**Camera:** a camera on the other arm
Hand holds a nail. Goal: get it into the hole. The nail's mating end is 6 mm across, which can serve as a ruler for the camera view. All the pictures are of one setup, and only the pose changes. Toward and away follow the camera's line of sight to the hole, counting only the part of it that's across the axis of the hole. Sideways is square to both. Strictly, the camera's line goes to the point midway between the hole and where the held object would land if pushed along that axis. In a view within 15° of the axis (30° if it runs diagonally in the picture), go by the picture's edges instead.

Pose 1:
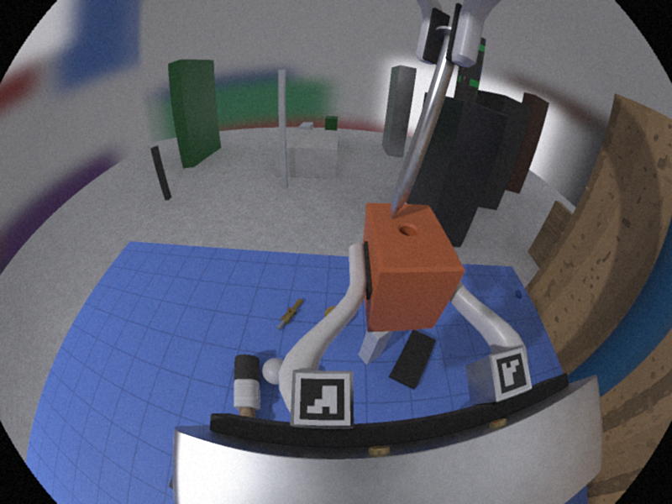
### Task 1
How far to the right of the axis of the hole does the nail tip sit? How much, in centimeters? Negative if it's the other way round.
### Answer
-0.71
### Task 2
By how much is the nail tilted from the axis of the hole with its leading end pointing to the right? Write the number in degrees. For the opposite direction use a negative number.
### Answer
-11.2
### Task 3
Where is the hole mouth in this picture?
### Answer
(408, 229)

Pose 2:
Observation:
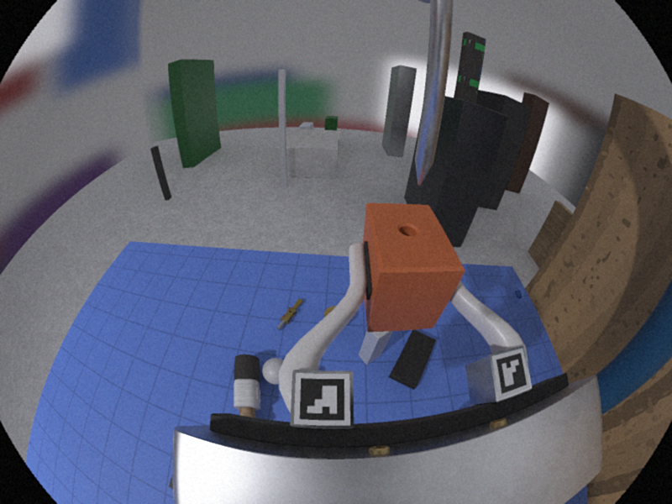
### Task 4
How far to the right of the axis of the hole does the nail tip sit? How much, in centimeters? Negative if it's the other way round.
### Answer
0.05
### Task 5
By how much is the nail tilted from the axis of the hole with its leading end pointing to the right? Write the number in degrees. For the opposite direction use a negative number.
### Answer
-0.8
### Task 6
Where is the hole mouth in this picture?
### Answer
(408, 229)

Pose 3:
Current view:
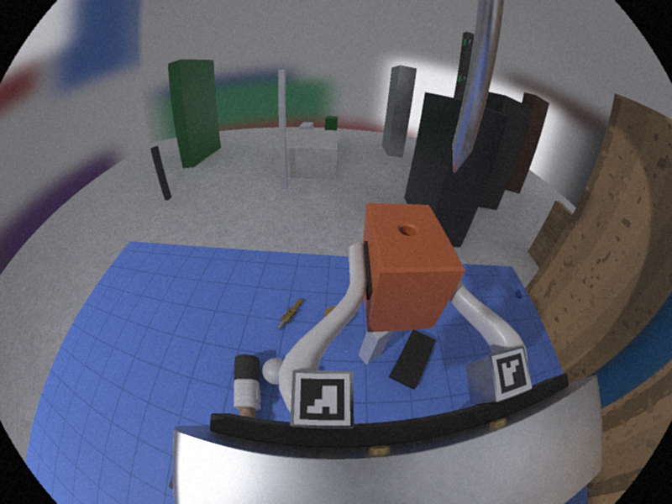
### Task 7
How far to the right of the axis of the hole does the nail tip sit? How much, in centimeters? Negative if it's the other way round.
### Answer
1.06
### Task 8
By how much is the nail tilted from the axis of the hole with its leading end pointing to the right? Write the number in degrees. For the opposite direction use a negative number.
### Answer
-3.0
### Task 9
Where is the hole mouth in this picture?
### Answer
(408, 229)

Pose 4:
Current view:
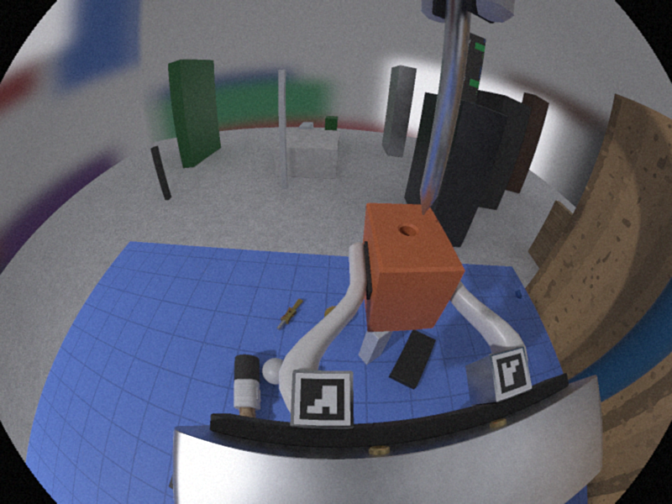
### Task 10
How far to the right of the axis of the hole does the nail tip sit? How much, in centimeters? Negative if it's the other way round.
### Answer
0.39
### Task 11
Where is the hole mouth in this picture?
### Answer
(408, 229)

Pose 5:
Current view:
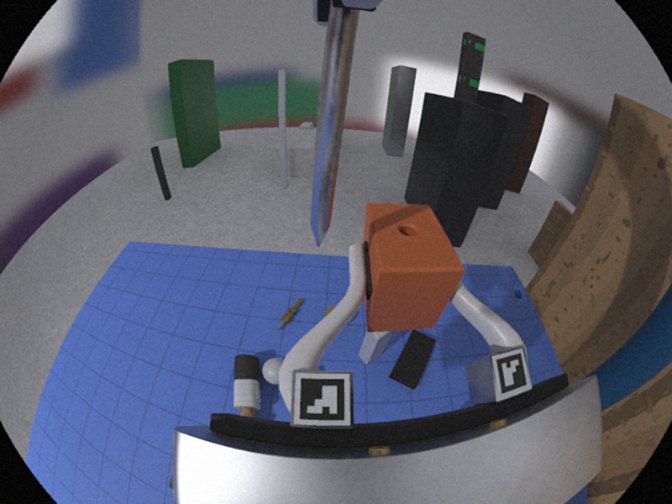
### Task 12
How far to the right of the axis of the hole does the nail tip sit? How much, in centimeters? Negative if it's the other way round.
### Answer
-2.92
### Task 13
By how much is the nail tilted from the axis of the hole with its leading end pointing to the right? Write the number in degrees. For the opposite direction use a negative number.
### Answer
-6.7
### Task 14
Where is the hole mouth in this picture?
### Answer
(408, 229)

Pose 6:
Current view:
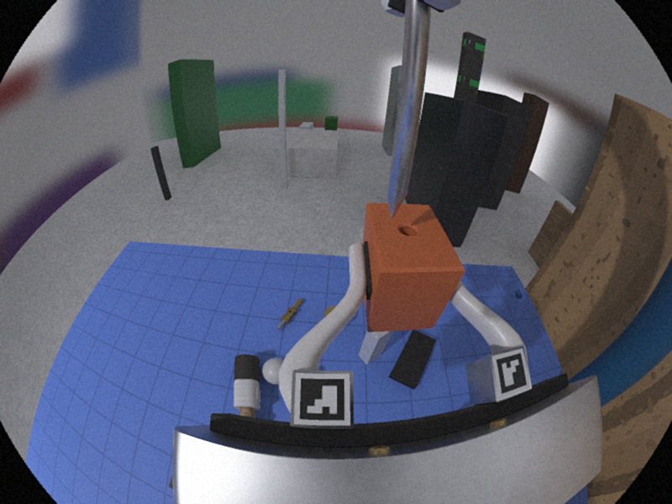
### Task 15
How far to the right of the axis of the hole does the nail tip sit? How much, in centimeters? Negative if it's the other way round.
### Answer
-0.63
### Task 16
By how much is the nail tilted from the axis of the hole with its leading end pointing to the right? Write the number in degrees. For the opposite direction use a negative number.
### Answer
-1.5
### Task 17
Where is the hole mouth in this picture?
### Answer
(408, 229)

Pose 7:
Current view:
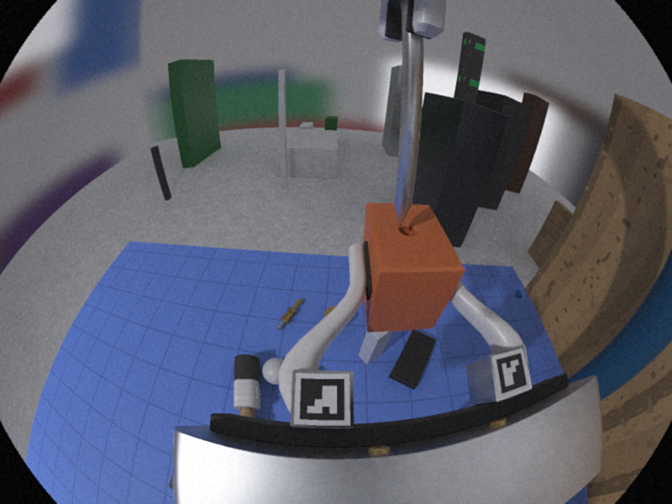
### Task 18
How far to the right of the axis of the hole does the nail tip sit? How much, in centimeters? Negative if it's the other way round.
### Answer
-0.32
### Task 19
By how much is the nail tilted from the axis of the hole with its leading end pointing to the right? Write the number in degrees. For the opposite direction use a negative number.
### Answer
2.8
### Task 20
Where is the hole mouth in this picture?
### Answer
(408, 229)
